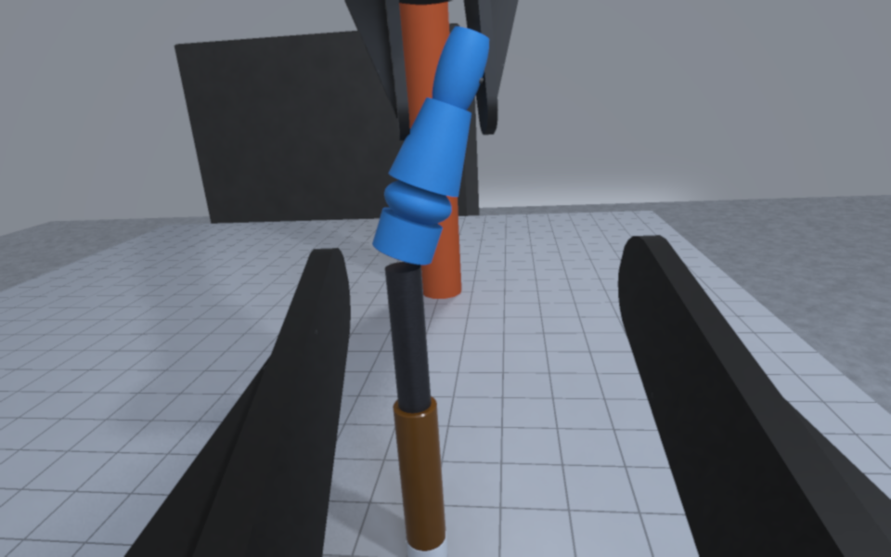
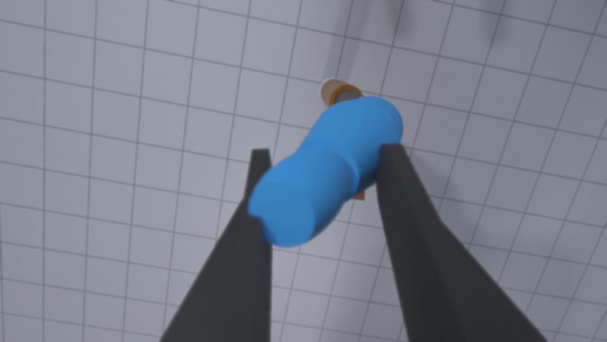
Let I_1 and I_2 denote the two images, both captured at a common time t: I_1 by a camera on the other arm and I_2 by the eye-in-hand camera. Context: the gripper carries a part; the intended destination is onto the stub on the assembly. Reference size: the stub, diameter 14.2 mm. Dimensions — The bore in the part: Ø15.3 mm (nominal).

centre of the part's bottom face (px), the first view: (401, 253)
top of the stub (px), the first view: (402, 267)
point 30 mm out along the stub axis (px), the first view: (396, 189)
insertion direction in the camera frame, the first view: [0.06, 0.94, 0.33]
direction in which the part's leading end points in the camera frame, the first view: [-0.32, 0.91, 0.26]
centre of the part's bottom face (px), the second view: (370, 128)
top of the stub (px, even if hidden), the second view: (368, 119)
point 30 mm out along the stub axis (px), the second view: (386, 133)
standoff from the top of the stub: 4.8 mm
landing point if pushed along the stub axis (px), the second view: (367, 126)
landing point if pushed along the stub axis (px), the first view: (402, 264)

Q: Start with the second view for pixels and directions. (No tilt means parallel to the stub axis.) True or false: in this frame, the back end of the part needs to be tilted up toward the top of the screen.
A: True

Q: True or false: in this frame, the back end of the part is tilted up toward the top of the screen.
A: False

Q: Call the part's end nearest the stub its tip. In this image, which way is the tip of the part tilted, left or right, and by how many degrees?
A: Right, 22 degrees

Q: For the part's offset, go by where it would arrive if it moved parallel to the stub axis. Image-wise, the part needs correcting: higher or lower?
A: Higher

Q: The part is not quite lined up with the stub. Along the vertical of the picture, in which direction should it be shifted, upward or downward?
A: Upward

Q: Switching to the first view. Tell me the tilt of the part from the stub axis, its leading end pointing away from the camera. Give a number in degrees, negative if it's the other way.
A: -1
